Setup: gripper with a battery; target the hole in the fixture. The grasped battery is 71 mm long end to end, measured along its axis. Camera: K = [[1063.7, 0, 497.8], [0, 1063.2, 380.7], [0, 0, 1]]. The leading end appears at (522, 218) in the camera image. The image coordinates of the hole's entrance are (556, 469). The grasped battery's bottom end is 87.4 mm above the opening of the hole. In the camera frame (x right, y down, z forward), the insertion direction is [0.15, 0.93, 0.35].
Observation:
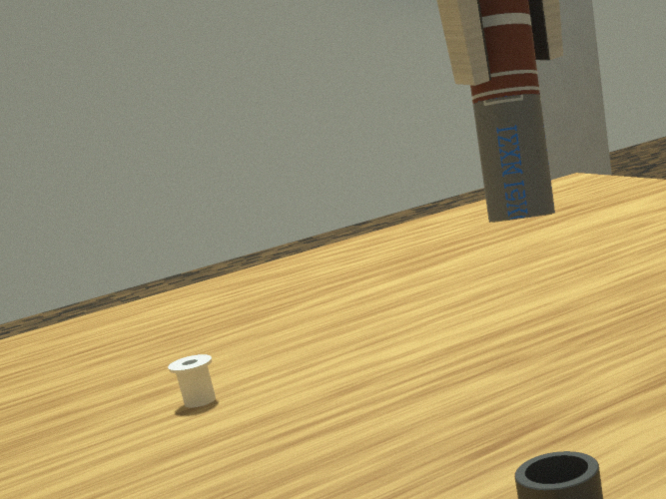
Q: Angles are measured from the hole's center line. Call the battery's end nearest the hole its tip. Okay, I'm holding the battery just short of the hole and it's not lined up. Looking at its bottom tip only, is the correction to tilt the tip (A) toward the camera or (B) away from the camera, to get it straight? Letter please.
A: B
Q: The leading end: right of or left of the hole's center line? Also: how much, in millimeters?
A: right, 0.6 mm
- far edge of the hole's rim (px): (554, 455)
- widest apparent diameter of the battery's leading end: 67 px
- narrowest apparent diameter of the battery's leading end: 1 px
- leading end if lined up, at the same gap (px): (520, 219)
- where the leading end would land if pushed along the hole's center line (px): (558, 468)
